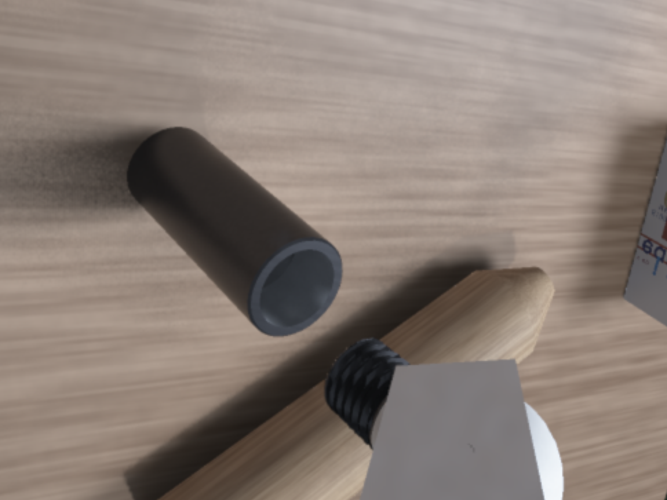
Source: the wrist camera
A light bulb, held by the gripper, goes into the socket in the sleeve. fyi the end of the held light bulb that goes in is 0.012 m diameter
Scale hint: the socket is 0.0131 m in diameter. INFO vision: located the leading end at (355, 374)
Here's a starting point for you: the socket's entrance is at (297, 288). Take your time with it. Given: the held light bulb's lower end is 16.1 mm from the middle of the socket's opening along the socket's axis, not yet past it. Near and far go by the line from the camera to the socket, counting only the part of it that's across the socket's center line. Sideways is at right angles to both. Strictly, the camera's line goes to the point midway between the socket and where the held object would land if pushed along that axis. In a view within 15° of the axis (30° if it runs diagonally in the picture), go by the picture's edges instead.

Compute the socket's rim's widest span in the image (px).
88
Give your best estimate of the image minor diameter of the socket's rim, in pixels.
61
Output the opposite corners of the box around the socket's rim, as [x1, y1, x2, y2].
[260, 249, 333, 327]
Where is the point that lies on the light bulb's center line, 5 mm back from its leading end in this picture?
(376, 392)
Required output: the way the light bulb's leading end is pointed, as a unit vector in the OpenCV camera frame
[-0.66, -0.26, 0.70]
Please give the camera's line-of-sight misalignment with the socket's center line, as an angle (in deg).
44
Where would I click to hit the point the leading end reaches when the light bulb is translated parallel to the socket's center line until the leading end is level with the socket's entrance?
(299, 319)
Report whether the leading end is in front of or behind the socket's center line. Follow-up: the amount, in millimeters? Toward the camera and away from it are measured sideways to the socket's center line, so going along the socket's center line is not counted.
4.8 mm behind
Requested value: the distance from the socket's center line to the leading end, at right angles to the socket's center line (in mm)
5.7
